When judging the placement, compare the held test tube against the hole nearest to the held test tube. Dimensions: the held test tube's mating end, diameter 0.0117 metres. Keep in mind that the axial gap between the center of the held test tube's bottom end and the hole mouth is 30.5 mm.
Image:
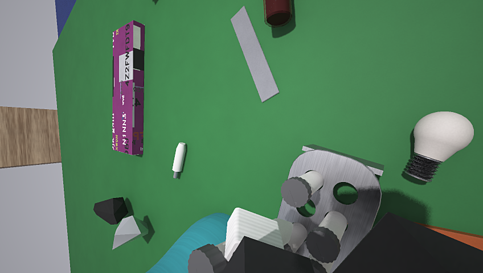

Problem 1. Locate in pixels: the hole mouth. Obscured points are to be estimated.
(305, 207)

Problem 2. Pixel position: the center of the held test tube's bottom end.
(290, 225)

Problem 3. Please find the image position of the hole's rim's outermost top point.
(305, 197)

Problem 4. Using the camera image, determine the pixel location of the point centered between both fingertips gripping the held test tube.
(241, 241)

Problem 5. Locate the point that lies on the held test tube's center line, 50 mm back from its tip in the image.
(215, 267)

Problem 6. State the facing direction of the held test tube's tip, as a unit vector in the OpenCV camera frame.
[0.68, 0.05, 0.73]

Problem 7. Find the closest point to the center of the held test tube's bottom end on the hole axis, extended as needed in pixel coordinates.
(285, 225)

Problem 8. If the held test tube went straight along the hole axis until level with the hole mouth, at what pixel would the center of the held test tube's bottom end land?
(309, 206)

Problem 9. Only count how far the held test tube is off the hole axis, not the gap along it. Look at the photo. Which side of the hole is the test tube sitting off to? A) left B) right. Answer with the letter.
B

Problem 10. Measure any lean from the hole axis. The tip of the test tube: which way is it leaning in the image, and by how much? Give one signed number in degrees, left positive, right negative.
-6°

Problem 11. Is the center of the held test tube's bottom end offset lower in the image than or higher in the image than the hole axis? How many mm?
higher, 0.9 mm

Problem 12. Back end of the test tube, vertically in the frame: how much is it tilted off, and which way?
4°, up
